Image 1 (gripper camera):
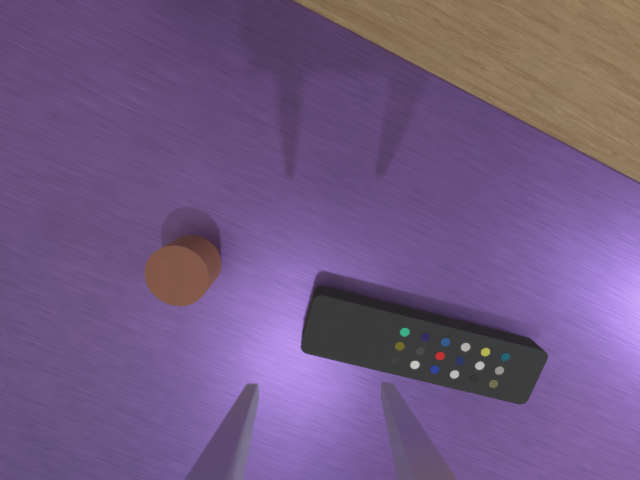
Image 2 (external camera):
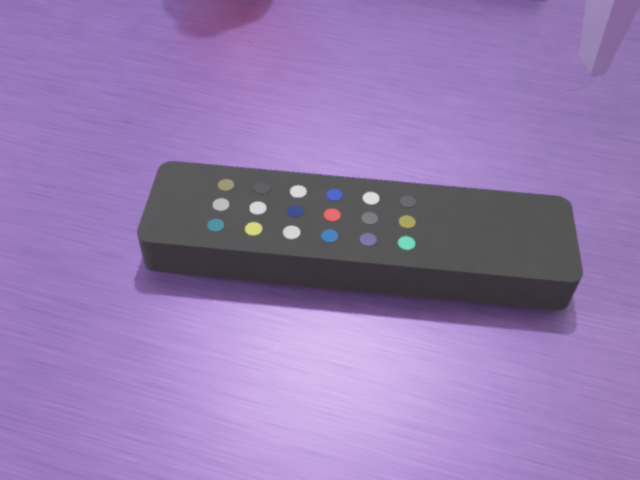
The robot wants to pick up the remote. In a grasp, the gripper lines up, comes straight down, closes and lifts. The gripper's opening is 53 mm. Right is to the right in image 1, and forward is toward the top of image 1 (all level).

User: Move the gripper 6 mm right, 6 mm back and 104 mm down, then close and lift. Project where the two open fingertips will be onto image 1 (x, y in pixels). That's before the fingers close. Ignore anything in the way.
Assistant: (290, 304) and (364, 303)

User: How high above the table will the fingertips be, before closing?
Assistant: 22 mm

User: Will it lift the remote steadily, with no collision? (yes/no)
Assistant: no

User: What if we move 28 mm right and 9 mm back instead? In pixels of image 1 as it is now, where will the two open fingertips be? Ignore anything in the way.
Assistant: (322, 407) and (443, 407)

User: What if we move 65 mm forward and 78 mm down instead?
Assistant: (275, 212) and (363, 211)

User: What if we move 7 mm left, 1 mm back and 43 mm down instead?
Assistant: (258, 341) and (355, 340)

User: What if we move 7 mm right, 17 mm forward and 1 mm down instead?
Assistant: (274, 355) and (398, 354)
